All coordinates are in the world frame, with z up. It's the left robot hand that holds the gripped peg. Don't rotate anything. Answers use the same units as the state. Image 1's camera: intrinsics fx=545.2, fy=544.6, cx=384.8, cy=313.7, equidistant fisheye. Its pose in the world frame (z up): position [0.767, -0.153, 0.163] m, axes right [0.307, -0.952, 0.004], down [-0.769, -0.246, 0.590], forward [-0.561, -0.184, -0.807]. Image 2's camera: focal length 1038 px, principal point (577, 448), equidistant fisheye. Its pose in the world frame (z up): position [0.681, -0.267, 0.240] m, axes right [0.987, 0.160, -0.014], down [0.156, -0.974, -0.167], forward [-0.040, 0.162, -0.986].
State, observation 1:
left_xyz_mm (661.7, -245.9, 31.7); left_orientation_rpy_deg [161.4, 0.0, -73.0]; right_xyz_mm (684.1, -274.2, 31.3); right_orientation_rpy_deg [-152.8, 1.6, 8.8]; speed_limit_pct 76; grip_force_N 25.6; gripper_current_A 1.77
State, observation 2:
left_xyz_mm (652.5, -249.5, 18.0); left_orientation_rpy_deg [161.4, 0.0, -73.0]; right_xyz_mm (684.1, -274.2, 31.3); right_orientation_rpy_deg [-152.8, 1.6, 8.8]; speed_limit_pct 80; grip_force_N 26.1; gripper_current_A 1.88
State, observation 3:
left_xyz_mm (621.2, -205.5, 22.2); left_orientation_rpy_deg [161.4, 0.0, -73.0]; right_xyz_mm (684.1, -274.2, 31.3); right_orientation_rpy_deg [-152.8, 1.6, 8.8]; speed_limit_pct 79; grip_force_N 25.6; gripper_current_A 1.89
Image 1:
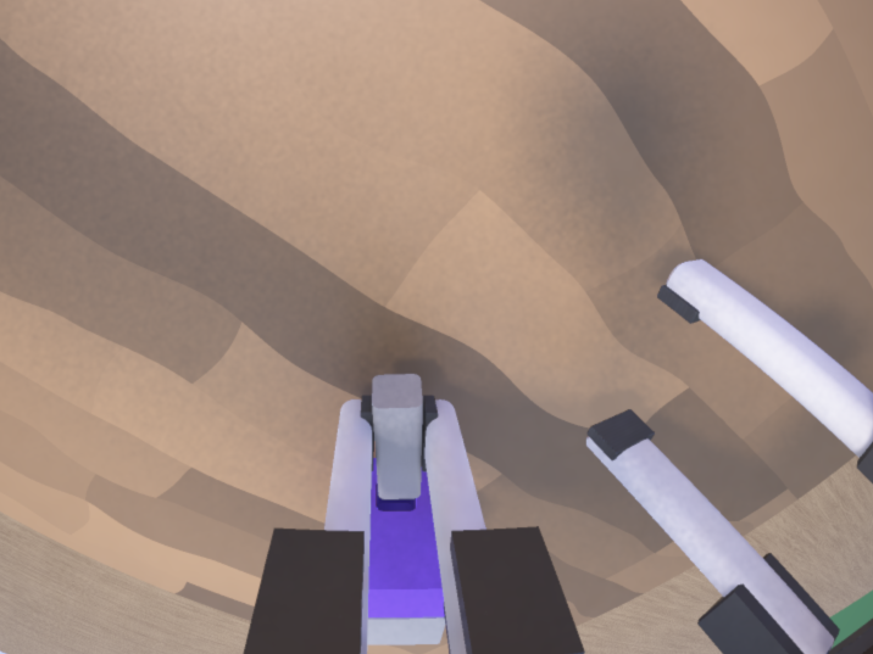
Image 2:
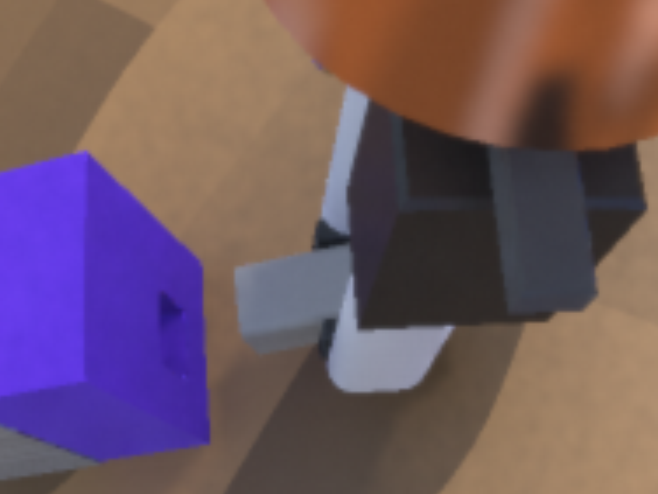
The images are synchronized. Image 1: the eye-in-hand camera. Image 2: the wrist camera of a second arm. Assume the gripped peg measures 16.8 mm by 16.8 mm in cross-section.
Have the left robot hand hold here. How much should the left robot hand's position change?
(0.0, 0.0, 0.0)
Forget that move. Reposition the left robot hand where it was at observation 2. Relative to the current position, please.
(31.3, -44.0, -4.2)
